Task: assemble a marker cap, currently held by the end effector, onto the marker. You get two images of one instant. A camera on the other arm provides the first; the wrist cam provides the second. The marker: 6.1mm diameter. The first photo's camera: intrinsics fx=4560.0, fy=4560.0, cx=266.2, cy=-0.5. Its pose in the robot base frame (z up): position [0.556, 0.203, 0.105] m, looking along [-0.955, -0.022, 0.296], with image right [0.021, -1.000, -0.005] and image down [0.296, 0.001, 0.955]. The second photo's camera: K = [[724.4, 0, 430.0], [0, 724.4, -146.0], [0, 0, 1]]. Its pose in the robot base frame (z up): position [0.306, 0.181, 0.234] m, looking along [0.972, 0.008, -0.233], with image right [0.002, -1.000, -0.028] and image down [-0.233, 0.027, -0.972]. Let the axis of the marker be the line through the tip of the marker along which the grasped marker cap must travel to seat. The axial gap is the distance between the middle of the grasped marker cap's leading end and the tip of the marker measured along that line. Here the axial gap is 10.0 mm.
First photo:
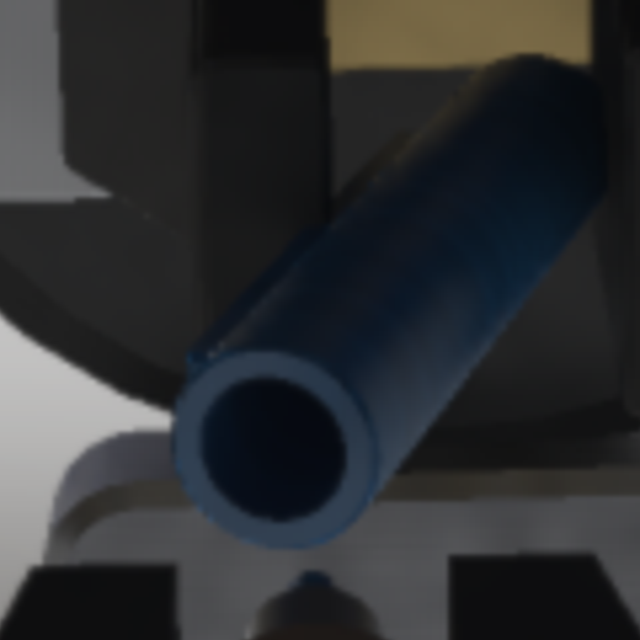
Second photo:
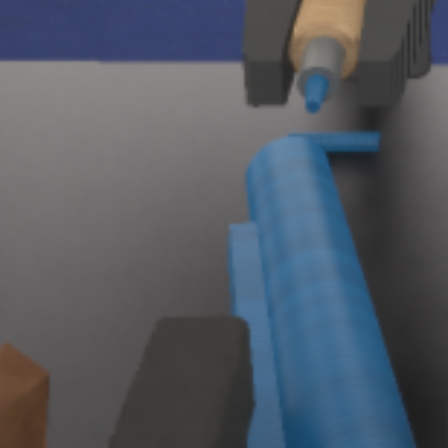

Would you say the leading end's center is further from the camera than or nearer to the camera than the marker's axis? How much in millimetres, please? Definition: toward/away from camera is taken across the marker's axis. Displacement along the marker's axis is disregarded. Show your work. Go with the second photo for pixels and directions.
Leading end at (287,172), marker at (312,107)
Gap along the axis ≈ 10.0 mm
Pushed straight on, it lands at (300,117)
Its miss has a component of 12.3 px further from the camera
Scale that way ≈ 6.8 px/mm
Offset = 12.3 / 6.8 = 1.8 mm
=> 1.8 mm further

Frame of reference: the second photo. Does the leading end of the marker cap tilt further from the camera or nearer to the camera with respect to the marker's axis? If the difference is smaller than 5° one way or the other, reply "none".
Further
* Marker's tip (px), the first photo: (313,590)
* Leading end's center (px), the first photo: (272,449)
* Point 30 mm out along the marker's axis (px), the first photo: (305,289)
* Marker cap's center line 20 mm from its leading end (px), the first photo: (397,301)
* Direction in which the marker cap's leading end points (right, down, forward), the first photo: [-0.29, 0.25, -0.92]
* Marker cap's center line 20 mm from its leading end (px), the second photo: (315,307)
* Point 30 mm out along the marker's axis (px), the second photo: (265,320)
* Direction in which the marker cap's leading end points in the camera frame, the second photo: [-0.31, -0.18, 0.93]
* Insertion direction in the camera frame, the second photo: [-0.02, -0.28, 0.96]
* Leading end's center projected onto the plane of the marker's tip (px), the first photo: (273,558)

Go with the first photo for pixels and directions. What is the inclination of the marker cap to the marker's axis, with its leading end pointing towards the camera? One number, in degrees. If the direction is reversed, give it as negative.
5

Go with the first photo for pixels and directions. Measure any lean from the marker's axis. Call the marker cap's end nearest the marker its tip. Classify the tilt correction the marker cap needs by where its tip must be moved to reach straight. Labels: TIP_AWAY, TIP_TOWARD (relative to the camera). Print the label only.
TIP_AWAY
